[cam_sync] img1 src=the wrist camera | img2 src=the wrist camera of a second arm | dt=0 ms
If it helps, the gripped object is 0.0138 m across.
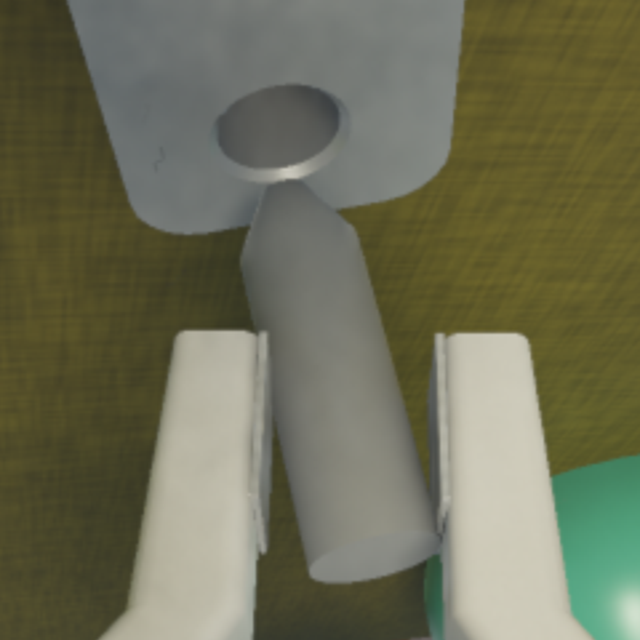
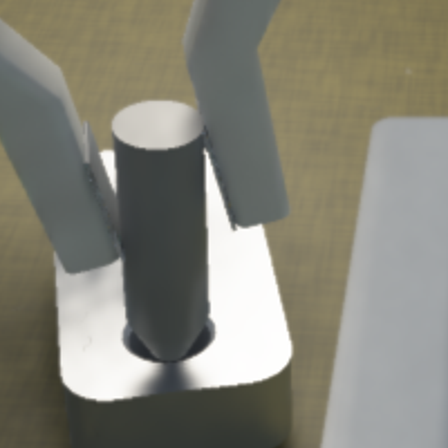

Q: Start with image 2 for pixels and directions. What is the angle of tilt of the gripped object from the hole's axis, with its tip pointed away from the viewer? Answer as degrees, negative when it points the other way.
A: 1.1

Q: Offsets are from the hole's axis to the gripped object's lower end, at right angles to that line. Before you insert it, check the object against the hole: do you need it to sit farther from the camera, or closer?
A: Farther

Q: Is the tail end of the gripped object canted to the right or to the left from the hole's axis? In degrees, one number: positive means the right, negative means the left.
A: 1.2

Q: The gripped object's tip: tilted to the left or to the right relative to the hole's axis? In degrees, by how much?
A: left, 1.2 deg
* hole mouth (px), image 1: x=280, y=136
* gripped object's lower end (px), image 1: x=285, y=193
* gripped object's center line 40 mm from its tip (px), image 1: x=362, y=505
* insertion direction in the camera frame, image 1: [-0.20, -0.88, 0.44]
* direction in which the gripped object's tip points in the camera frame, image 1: [-0.22, -0.88, 0.42]
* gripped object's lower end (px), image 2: x=170, y=350
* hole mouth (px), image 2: x=169, y=333
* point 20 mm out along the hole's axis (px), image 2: x=162, y=240
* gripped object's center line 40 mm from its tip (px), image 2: x=160, y=155
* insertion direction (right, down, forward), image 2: [-0.08, 0.82, 0.57]
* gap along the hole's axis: 2.3 mm
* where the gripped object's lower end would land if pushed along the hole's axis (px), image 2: x=170, y=360
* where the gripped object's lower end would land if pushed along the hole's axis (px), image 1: x=281, y=178

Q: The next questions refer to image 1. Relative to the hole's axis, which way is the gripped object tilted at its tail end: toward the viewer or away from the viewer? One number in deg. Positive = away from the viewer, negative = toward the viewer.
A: 1.3

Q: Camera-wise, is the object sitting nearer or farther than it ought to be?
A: farther

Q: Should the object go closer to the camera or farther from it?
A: Closer
